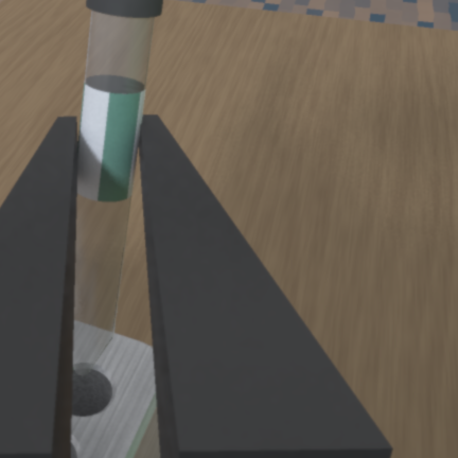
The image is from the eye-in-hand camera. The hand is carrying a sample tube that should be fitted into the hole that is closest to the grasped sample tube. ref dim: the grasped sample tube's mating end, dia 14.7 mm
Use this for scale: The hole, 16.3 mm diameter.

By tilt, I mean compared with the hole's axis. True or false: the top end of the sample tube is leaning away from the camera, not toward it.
True
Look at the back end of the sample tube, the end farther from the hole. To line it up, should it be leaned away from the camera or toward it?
Toward it
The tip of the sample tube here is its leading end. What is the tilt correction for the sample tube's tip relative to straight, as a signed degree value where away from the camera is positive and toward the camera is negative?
+11°
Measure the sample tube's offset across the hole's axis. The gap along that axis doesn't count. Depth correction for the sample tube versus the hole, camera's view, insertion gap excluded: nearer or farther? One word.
farther
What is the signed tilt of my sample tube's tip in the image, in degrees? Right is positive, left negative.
-8°
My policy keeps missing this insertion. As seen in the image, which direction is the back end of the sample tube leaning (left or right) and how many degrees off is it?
Right, 8 degrees
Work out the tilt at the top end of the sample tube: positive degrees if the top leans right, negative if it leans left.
+8°
